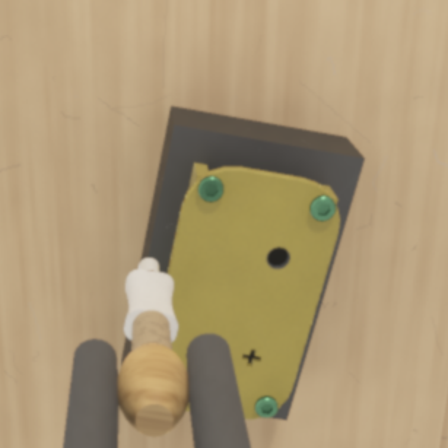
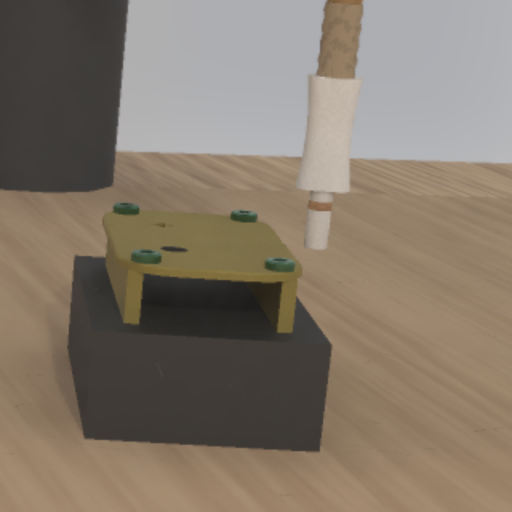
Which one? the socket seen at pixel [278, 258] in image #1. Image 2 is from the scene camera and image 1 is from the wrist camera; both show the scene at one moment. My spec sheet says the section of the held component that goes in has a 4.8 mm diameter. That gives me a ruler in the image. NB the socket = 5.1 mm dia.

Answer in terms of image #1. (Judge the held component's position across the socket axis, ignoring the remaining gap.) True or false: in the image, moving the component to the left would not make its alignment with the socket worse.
False
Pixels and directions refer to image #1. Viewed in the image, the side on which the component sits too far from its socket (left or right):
Left
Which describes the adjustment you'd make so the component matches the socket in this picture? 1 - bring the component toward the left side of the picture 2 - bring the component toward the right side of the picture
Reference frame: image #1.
2
